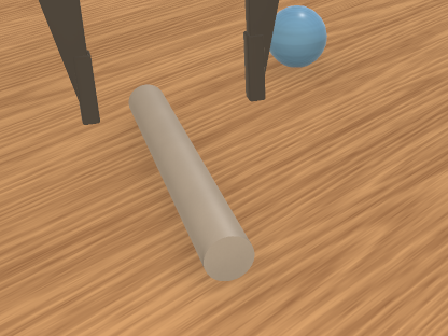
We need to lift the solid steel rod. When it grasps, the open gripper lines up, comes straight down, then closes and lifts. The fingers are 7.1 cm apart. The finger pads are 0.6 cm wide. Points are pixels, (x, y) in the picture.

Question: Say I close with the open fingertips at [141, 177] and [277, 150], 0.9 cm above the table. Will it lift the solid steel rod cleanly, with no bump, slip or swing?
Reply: Yes
